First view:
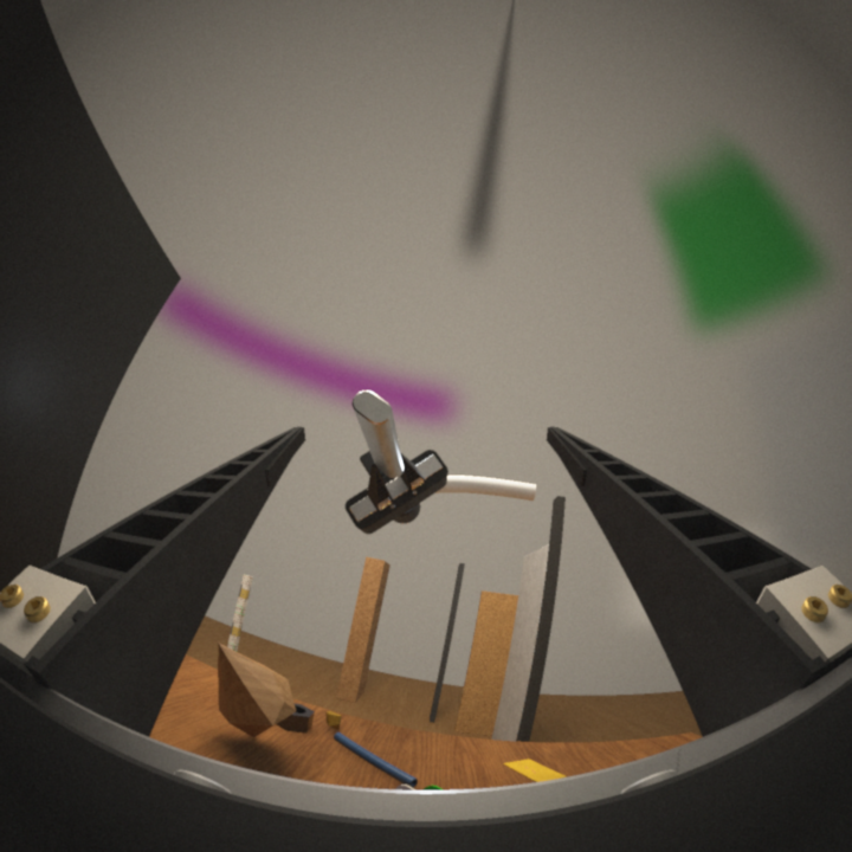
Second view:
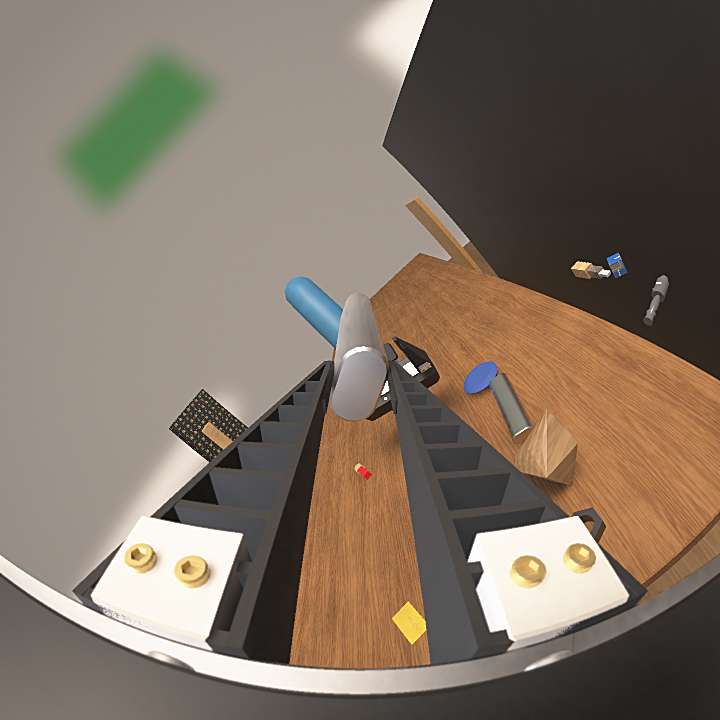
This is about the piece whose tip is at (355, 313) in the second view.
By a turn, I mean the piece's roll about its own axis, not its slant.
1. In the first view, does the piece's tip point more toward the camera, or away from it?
Toward
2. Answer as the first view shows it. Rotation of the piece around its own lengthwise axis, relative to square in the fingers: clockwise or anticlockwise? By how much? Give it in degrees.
18° anticlockwise
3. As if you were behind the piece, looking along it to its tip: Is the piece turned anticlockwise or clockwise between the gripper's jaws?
Clockwise
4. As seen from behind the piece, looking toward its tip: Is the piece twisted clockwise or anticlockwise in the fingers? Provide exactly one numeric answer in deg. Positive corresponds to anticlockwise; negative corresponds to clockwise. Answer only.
-18
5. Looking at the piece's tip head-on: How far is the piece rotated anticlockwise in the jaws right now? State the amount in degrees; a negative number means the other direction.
18
